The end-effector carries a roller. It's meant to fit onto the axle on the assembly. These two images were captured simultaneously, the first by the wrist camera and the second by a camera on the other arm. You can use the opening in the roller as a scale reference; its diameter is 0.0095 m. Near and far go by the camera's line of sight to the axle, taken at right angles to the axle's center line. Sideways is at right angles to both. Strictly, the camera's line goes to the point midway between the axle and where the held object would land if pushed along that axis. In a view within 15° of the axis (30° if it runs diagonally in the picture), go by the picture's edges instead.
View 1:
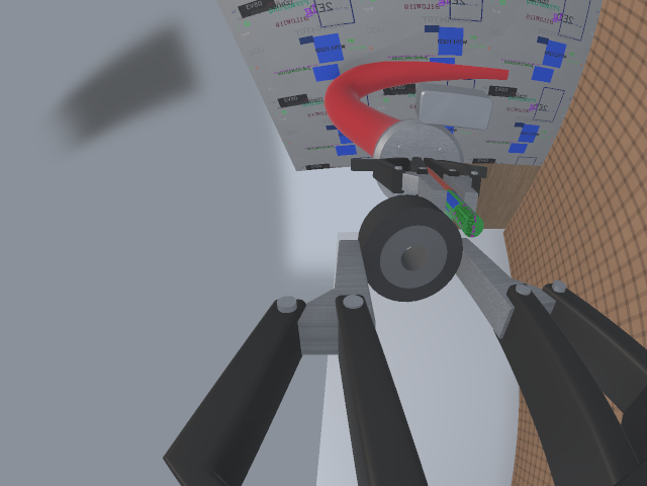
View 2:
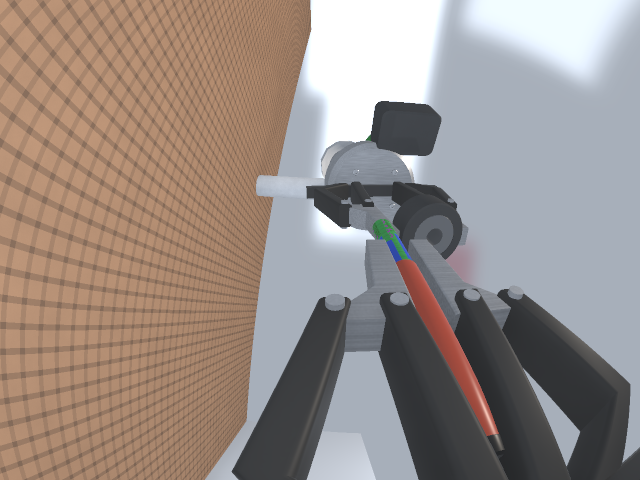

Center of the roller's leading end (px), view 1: (403, 239)
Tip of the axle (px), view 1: (473, 226)
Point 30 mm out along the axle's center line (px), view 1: (502, 263)
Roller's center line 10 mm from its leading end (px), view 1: (410, 250)
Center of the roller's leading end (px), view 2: (434, 236)
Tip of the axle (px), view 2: (382, 228)
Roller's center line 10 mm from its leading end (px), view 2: (425, 229)
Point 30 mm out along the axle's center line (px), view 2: (372, 208)
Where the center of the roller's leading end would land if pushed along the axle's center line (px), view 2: (436, 238)
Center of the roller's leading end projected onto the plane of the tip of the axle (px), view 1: (403, 236)
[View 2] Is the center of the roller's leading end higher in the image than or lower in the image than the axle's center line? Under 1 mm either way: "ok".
Lower
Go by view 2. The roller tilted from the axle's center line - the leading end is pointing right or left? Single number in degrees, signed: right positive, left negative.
+7.6
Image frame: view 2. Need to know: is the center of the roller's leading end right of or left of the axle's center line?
Right
